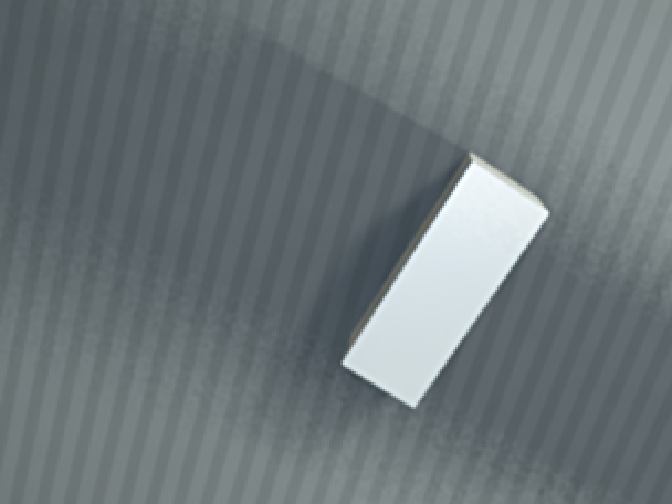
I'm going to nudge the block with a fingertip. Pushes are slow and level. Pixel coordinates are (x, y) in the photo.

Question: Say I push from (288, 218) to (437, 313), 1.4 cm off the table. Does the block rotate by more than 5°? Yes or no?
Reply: Yes
